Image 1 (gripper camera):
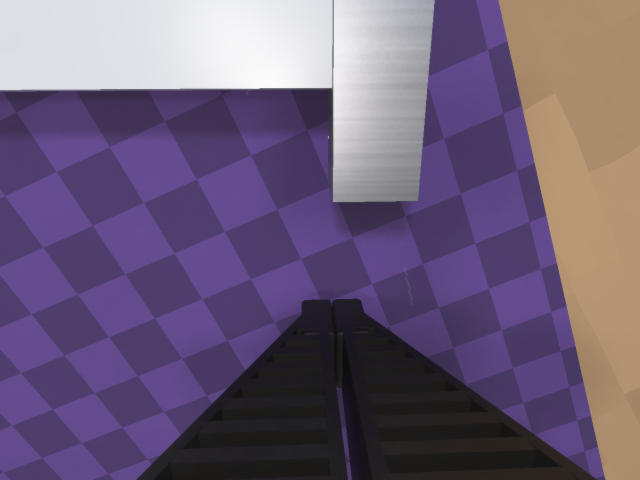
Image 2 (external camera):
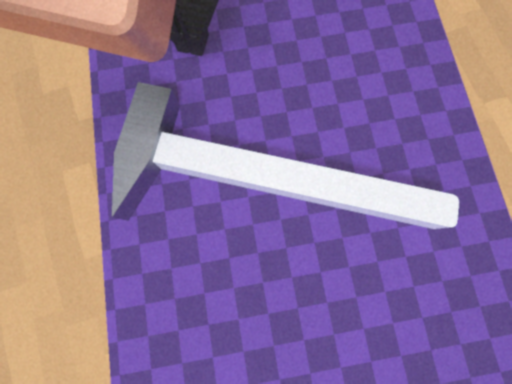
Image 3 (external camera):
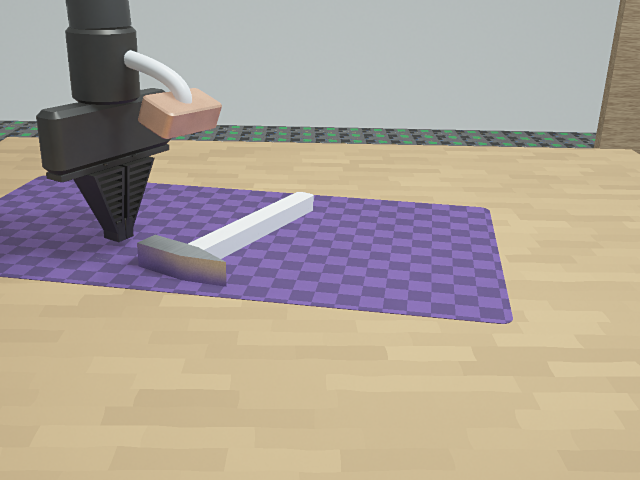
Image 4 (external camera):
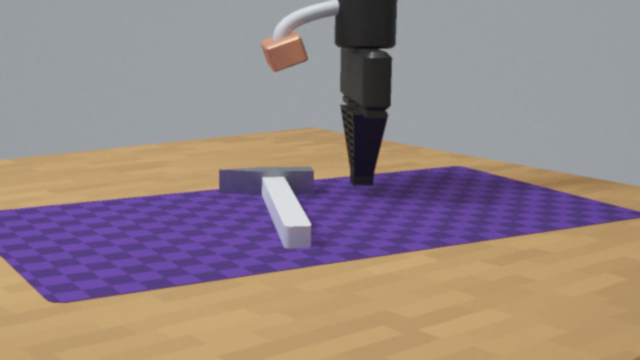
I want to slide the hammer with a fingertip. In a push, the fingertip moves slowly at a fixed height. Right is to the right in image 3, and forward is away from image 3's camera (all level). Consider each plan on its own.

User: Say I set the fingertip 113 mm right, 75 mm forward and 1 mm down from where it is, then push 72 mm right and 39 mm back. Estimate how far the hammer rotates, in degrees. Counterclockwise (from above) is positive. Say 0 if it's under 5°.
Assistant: -32

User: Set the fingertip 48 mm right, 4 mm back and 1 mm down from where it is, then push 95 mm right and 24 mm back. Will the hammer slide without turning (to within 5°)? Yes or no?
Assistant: No

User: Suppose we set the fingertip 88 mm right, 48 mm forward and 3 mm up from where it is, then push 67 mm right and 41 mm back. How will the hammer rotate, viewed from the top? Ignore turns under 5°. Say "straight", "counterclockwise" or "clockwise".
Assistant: clockwise

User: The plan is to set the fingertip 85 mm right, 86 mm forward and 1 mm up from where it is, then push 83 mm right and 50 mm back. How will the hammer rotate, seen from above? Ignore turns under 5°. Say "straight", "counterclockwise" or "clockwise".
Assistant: clockwise

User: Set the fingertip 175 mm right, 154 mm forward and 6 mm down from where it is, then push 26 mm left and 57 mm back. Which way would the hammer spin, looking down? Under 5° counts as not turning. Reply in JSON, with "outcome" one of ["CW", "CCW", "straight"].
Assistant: {"outcome": "straight"}

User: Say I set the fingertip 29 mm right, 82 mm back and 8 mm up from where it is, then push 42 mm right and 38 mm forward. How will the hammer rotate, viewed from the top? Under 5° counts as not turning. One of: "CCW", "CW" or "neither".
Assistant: neither

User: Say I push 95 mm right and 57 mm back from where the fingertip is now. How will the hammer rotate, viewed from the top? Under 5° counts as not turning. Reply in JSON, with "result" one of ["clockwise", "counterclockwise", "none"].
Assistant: {"result": "counterclockwise"}

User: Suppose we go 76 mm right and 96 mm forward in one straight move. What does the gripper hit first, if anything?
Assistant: Nothing

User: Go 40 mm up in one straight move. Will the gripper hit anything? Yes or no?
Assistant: No

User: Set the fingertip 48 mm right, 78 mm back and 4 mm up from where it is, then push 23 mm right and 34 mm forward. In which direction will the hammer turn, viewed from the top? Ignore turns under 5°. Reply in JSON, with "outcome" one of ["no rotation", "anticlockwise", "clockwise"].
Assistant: {"outcome": "no rotation"}
